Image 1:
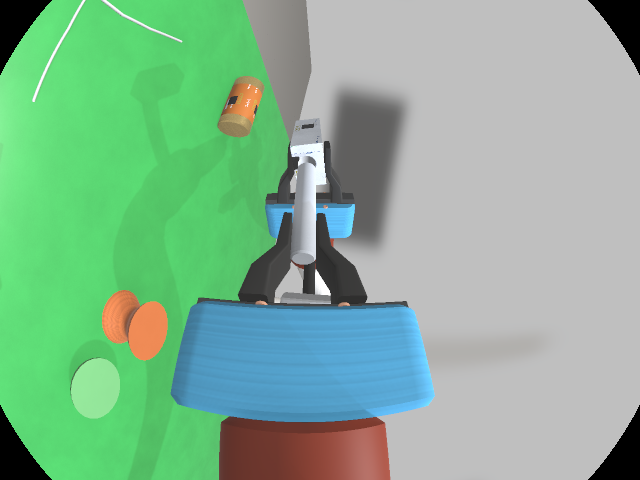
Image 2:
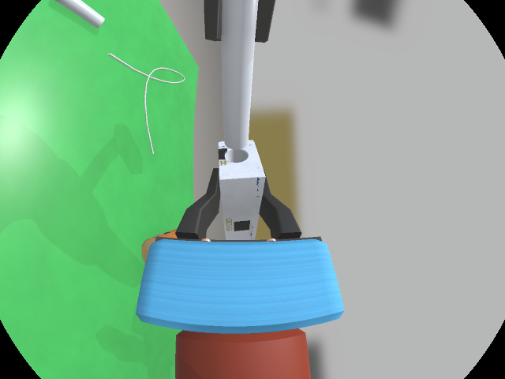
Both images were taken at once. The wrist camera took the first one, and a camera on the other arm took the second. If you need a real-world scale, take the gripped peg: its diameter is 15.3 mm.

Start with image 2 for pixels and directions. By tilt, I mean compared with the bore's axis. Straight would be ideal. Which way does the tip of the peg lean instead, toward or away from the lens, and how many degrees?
Away from the lens, 6.9°
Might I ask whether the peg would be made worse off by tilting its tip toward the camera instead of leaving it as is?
No
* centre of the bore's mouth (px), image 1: [306, 164]
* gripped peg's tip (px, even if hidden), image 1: [306, 169]
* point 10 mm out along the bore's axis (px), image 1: [306, 169]
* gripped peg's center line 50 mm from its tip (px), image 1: [304, 210]
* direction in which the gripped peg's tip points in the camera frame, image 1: [-0.02, -0.80, 0.60]
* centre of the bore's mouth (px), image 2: [236, 154]
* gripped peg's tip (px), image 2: [236, 143]
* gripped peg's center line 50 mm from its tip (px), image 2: [237, 66]
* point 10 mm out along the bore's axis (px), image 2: [236, 142]
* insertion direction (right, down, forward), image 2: [-0.07, 0.68, 0.73]
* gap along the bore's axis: 9.4 mm
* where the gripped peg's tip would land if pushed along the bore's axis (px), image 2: [236, 154]
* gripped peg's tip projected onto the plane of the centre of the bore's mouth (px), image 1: [306, 164]
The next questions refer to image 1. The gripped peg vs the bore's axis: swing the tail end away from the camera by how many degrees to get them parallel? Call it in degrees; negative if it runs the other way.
-6.9
